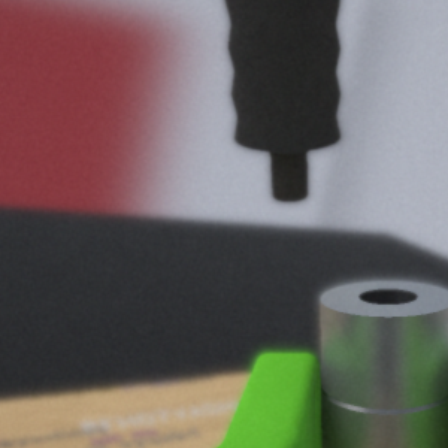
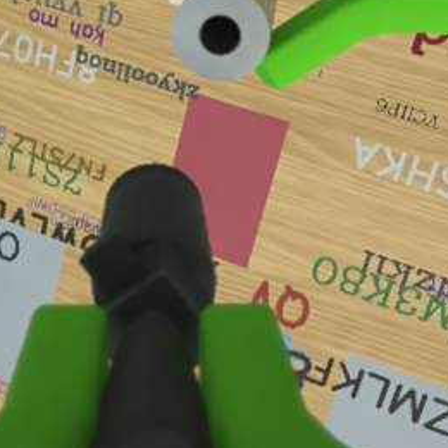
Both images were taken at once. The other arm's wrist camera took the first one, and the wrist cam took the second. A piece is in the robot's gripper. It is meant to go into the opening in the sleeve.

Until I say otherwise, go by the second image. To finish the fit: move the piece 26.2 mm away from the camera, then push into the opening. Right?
No. That move goes the wrong way. Swing the piece's rear end 7° left and 14° away from the camera, pivoting on its tip. Shift the piece 26.2 mm towards the camera. Then slide it straight in.
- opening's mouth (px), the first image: (388, 296)
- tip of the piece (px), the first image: (290, 196)
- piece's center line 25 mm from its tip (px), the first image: (284, 20)
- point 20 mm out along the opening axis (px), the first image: (388, 121)
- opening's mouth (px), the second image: (220, 35)
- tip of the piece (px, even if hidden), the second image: (153, 191)
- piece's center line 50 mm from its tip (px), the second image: (154, 353)
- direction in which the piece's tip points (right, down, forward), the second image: [0.00, -0.23, 0.97]
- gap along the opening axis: 9.1 mm
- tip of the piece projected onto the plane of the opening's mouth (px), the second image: (163, 167)
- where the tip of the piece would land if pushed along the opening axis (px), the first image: (291, 256)
